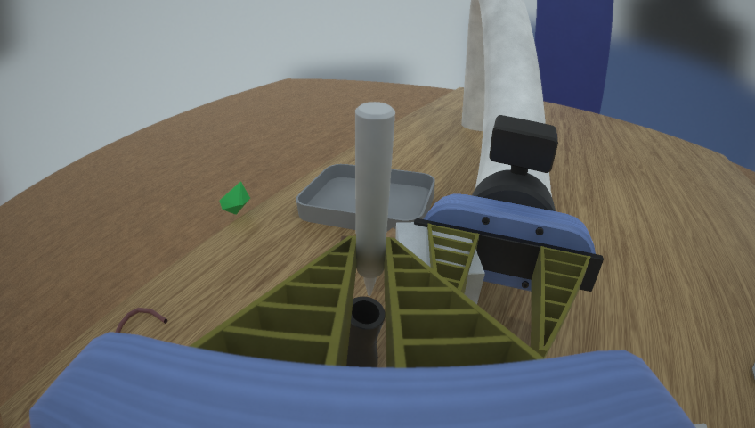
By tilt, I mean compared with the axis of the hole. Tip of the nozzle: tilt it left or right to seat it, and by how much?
Left by 8°

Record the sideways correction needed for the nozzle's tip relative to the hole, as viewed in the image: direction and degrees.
Left, 8°

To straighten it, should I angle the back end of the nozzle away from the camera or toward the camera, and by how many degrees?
Away from the camera, 5 degrees

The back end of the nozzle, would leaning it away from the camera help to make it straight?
Yes

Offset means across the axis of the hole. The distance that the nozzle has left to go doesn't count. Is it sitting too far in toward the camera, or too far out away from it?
Too far out away from it
